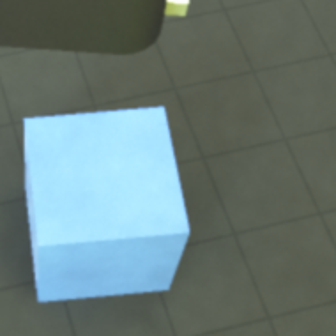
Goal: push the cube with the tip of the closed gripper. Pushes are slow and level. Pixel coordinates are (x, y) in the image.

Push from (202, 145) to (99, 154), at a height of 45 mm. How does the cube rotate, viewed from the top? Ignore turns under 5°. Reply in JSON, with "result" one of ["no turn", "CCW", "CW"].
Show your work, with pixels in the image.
In the image, it goes mostly left.
The center of mass is at (98, 207). Projected to the push's height, it's at (101, 191).
The push's line passes above the center of mass.
Pushing left, above the center of mass, turns it counterclockwise.
Answer: {"result": "CCW"}
